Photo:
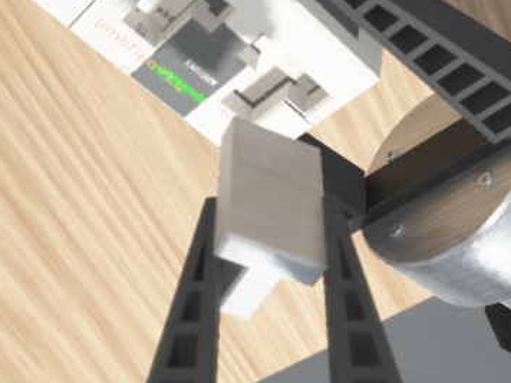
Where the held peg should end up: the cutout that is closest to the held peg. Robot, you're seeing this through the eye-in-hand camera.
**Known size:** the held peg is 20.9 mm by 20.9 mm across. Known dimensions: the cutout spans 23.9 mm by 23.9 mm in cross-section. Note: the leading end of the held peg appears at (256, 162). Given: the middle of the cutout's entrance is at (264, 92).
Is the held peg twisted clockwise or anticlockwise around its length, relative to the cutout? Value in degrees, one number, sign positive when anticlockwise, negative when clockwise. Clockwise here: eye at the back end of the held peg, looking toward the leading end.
17
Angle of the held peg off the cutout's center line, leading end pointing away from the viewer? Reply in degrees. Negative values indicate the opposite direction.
4
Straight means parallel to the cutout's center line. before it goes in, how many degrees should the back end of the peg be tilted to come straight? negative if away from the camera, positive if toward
-4°
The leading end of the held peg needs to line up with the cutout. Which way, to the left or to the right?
left
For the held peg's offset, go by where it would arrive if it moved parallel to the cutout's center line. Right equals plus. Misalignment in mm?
2.3 mm
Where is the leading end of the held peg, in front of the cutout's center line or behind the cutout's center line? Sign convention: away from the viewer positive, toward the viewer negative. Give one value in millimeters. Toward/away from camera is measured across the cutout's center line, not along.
-3.7
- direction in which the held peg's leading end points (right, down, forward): [0.00, -0.67, 0.74]
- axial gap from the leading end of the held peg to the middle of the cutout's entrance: 29.9 mm
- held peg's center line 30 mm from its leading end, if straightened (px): (231, 263)
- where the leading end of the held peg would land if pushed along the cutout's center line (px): (275, 83)
